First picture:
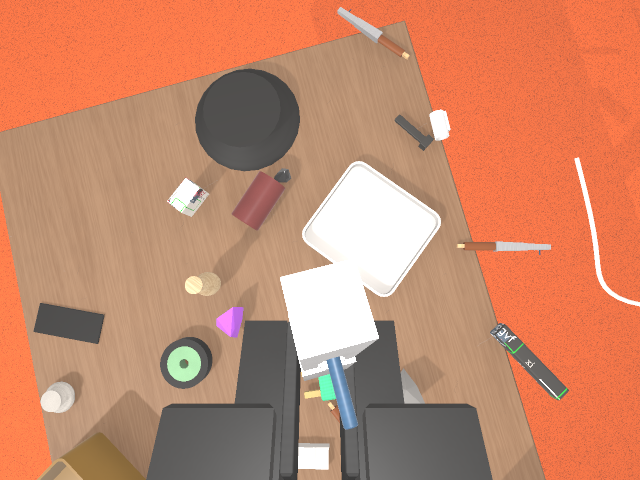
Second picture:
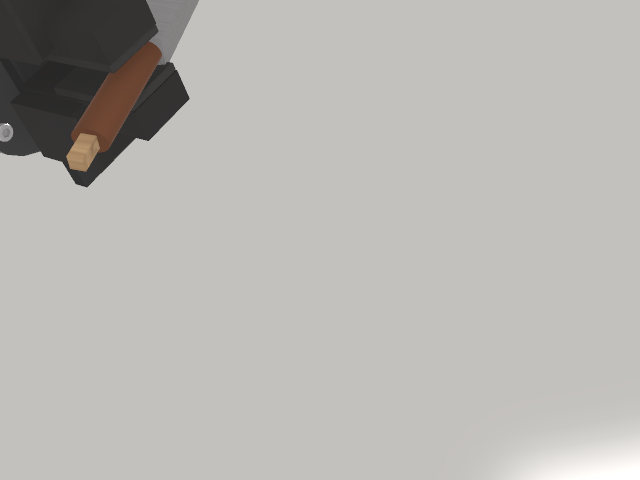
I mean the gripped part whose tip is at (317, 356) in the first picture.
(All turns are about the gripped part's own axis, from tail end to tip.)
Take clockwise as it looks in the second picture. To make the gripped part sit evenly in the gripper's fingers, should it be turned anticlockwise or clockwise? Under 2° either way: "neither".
Anticlockwise
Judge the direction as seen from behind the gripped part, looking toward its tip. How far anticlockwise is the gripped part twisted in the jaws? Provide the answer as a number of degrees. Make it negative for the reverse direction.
15
